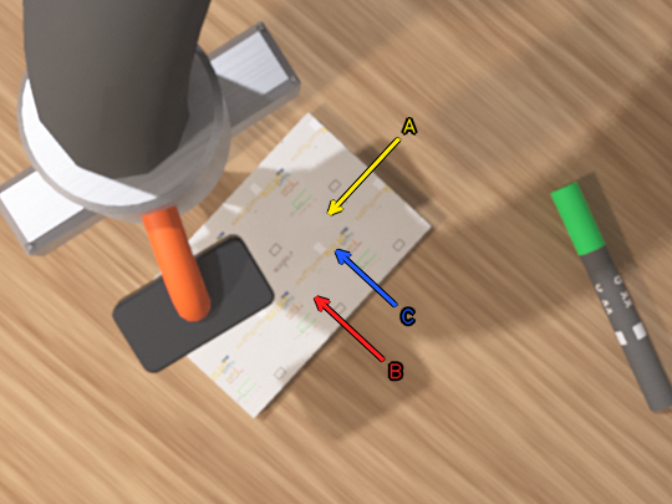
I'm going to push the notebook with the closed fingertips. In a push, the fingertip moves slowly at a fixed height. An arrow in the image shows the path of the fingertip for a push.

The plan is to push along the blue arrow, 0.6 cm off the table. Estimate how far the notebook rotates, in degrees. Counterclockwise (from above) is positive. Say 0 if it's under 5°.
17
